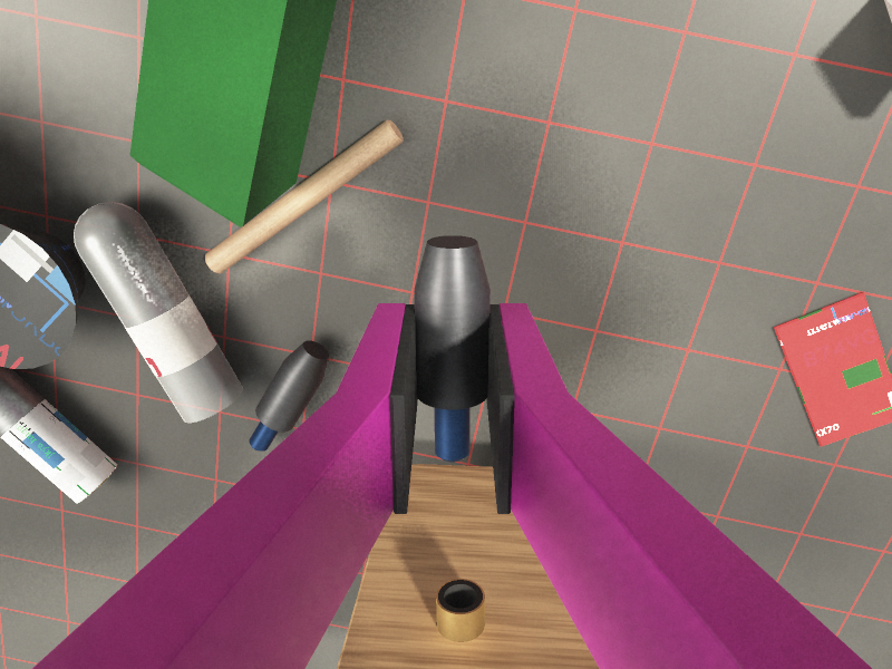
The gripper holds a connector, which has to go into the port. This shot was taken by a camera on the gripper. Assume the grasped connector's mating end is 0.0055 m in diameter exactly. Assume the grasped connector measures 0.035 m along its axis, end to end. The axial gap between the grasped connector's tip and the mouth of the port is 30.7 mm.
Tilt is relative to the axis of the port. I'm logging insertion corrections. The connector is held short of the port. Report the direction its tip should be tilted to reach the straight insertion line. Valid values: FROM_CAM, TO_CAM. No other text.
FROM_CAM

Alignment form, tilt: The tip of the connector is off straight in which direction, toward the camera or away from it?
The tip is off straight by 3° toward the camera.
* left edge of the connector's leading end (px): (440, 455)
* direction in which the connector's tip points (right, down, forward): [0.00, 0.93, 0.38]
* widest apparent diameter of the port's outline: 33 px
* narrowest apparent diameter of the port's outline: 24 px
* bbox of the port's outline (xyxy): [443, 584, 476, 608]
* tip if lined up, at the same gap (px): (458, 449)
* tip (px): (452, 455)
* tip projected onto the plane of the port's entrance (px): (454, 603)
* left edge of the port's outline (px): (443, 596)
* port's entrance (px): (460, 596)

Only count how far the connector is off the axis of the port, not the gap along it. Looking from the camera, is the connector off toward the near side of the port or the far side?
Near side
